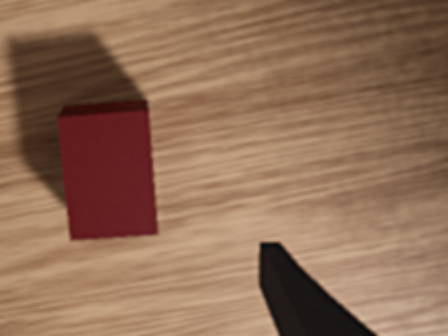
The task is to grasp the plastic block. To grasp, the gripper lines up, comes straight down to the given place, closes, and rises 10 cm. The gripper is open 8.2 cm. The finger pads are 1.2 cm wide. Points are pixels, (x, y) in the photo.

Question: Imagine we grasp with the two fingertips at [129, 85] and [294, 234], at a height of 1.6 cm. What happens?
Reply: A finger catches its edge, and pushes it aside.
